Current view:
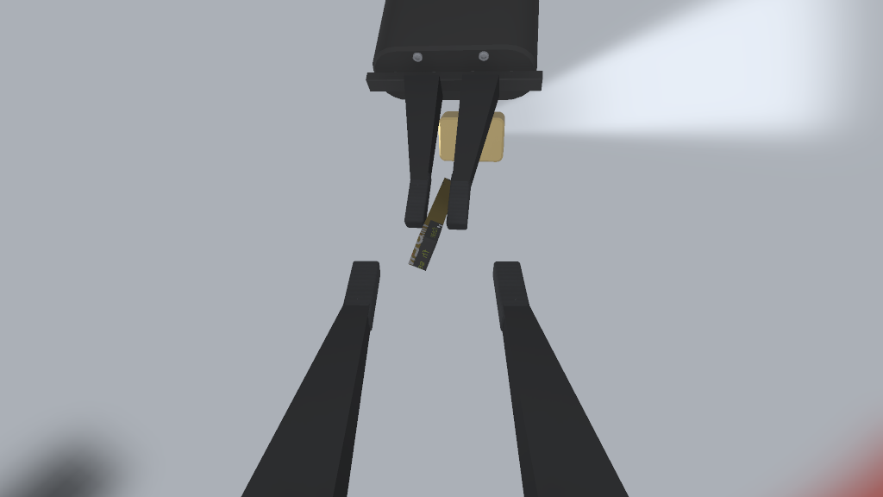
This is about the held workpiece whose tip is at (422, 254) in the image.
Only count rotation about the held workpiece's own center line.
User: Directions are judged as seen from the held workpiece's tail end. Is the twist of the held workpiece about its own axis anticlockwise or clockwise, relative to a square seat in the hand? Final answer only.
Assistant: anticlockwise
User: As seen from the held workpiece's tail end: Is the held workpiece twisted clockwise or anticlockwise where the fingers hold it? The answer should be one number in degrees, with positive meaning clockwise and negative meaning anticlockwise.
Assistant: -21
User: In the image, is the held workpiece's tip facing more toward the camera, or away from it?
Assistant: toward
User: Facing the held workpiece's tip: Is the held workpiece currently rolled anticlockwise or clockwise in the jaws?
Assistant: clockwise
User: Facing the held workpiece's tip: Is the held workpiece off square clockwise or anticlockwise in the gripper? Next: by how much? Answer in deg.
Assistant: 21° clockwise
